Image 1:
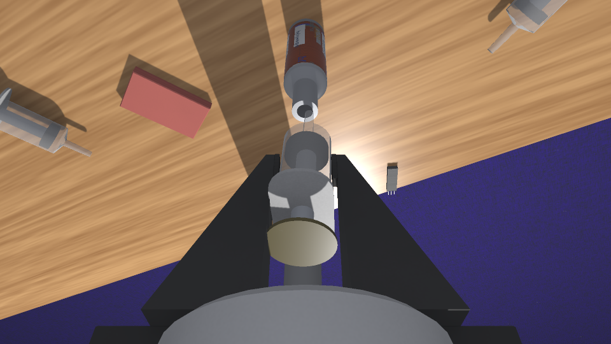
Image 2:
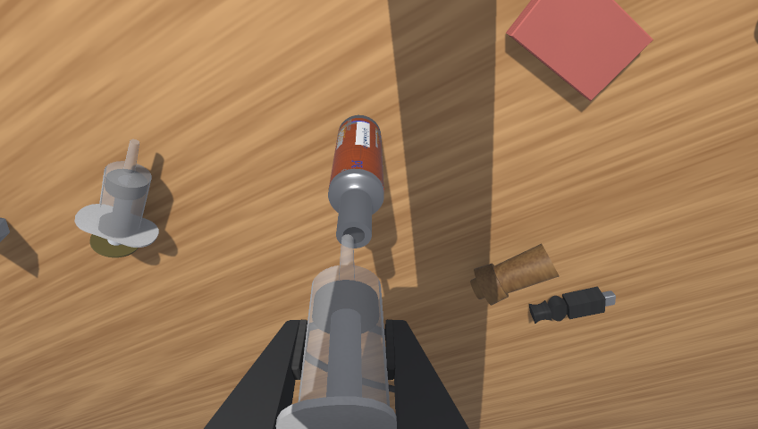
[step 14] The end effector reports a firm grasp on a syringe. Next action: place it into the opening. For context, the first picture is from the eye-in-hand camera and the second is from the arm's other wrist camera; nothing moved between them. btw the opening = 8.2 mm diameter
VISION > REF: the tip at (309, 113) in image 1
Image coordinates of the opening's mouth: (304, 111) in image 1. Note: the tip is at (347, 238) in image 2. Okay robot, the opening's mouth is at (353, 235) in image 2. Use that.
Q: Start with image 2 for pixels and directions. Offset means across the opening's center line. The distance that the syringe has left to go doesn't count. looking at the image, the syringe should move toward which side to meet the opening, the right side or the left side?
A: the right side
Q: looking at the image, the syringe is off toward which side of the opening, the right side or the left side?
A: the left side
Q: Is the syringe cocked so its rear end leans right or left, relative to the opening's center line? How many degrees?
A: 2 deg right
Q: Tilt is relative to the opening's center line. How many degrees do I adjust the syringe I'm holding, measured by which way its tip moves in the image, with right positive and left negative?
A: 2°
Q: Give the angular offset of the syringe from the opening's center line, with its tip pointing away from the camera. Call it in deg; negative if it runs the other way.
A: -1
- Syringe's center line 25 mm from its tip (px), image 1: (307, 144)
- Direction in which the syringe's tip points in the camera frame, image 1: [0.05, -0.67, 0.74]
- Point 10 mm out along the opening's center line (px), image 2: (352, 254)
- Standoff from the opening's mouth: 1.8 mm
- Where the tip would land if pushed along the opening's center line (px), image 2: (347, 235)
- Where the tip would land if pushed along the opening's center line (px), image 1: (309, 111)
